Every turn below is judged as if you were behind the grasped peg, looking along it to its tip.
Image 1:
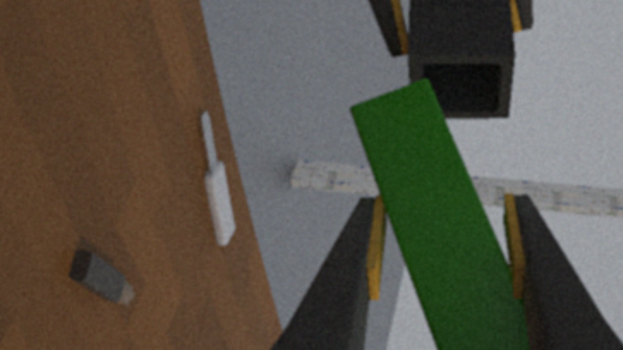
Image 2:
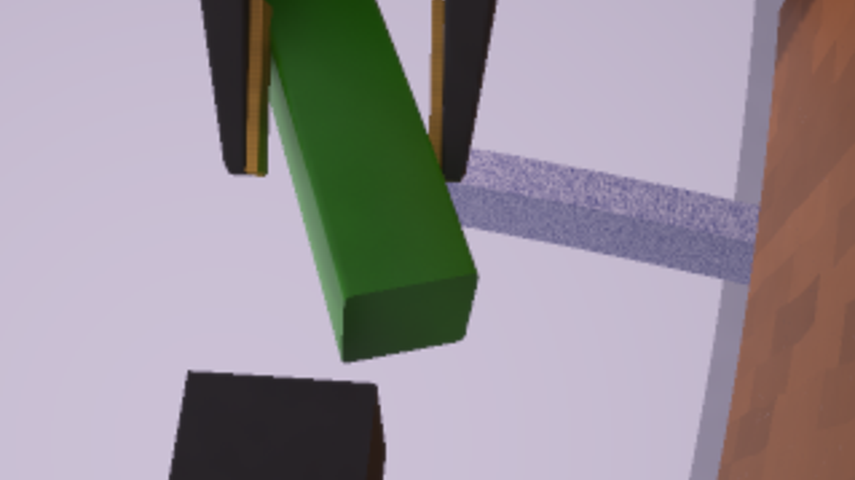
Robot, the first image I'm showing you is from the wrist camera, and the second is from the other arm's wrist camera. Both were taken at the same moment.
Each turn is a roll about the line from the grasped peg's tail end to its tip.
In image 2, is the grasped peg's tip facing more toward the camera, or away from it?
Toward
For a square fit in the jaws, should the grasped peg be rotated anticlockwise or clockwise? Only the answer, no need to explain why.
Clockwise
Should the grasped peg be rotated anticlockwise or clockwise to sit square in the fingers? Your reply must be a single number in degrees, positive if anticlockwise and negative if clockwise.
-6
